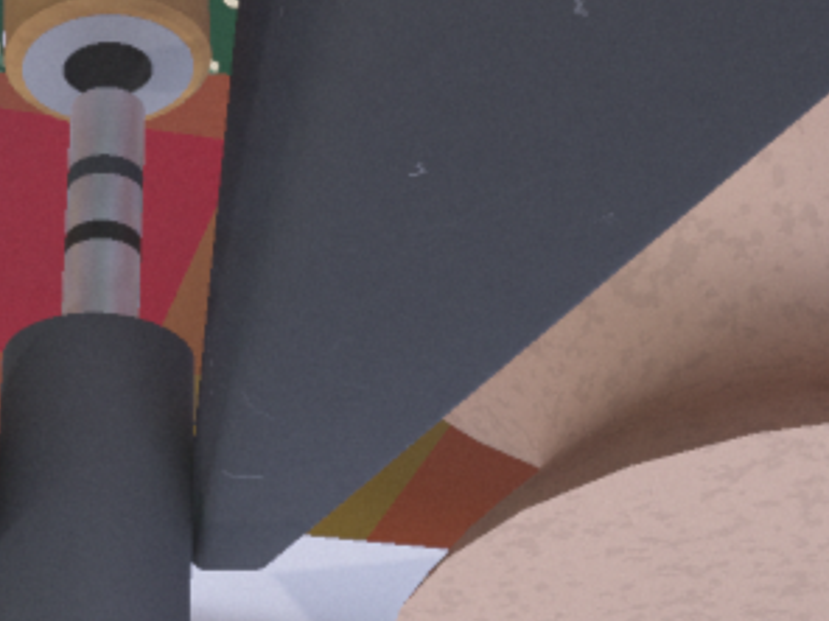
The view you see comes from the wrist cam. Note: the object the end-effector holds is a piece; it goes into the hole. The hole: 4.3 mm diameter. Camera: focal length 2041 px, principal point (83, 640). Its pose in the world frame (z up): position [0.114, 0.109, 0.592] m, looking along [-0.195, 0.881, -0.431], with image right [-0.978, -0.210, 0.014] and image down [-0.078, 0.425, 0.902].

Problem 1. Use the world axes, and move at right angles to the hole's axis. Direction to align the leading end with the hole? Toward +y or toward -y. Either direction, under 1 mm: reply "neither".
neither
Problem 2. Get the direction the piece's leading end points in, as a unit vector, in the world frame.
[-0.03, -0.08, -1.00]
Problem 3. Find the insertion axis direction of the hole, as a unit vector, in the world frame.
[0.01, -0.08, -1.00]
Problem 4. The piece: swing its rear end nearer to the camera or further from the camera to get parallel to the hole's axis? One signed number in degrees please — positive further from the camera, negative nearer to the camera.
0
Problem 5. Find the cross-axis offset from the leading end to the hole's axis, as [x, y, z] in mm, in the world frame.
[0.2, -0.7, 0.1]
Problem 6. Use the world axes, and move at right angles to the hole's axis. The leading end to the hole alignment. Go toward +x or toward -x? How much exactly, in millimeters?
+x, 0.2 mm
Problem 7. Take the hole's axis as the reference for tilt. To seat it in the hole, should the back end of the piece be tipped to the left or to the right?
right
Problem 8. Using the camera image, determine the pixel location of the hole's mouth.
(107, 69)
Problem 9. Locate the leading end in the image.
(108, 101)
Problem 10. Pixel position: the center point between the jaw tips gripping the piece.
(92, 527)
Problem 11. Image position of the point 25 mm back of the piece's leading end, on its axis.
(90, 587)
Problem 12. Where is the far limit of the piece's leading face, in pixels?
(108, 116)
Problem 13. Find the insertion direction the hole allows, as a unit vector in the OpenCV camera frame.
[-0.01, -0.93, 0.36]
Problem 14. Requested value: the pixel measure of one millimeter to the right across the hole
21.2
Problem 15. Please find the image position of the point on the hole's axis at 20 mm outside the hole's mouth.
(115, 449)
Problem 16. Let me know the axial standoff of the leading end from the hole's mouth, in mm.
1.3 mm
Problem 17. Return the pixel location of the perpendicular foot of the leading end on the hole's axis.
(108, 92)
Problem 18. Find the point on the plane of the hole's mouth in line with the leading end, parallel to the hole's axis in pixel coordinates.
(108, 78)
